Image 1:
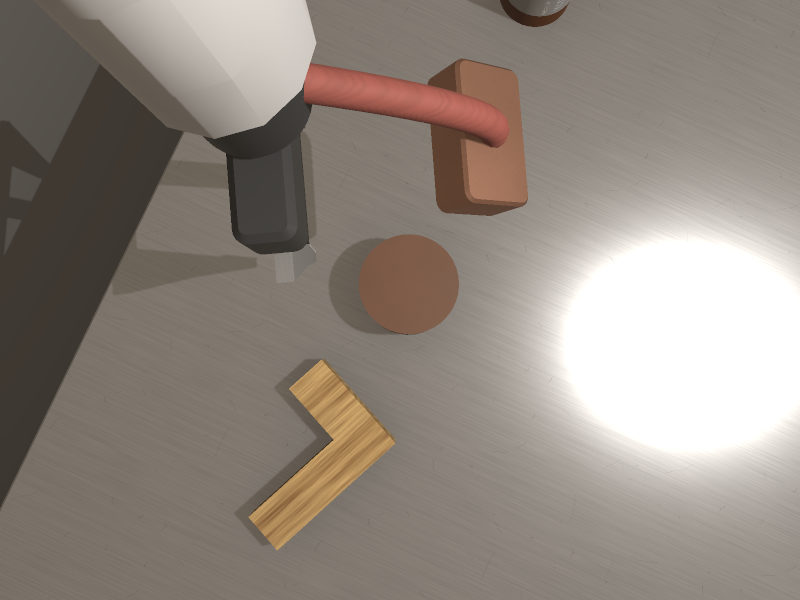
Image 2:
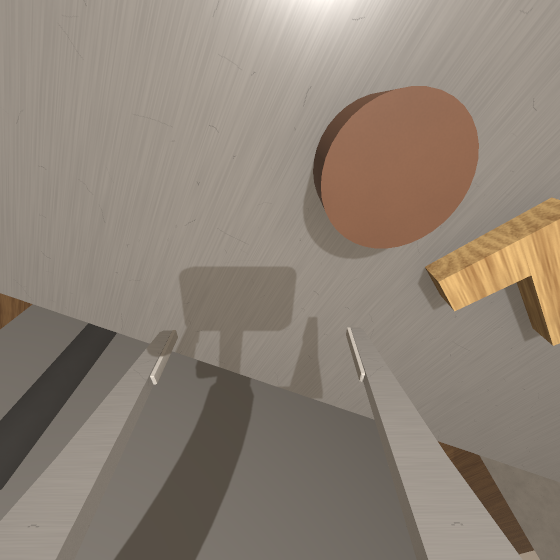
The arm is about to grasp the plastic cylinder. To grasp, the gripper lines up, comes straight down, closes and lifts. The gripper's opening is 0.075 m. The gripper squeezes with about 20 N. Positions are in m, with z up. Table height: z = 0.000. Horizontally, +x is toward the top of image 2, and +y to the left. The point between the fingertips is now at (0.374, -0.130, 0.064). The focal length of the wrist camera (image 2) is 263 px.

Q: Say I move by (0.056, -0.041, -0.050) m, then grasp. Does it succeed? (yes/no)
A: no
